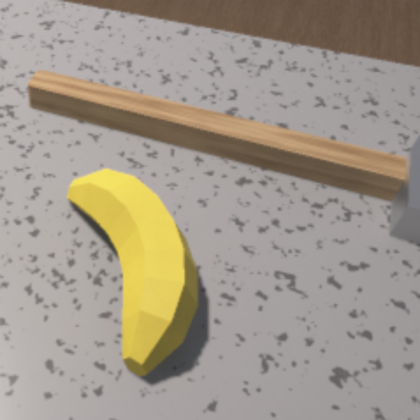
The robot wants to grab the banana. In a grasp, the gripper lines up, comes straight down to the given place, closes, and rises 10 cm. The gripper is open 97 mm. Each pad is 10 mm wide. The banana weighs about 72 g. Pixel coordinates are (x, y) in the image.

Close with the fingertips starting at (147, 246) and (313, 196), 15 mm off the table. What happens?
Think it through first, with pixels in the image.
Way in: a finger hits the banana at (149, 225).
Answer: A finger hits the banana on the way in.
